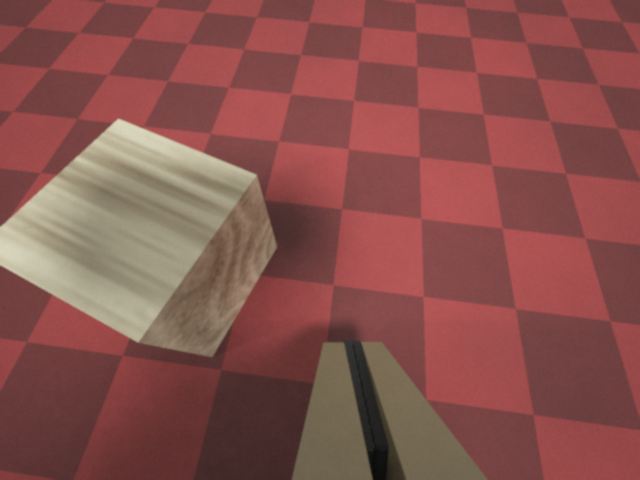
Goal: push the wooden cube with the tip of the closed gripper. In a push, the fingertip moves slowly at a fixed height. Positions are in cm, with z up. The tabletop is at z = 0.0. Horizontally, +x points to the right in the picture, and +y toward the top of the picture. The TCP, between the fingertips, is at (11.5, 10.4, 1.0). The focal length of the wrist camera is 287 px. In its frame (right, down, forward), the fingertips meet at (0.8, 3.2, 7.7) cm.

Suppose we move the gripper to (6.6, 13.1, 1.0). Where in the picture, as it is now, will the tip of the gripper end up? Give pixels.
(188, 264)

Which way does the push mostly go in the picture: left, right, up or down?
left

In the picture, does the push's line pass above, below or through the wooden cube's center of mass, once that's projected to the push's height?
Through it

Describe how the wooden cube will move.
It slides along with almost no turn.

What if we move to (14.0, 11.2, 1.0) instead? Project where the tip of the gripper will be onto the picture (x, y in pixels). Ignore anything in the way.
(440, 328)

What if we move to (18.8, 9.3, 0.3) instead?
(615, 405)
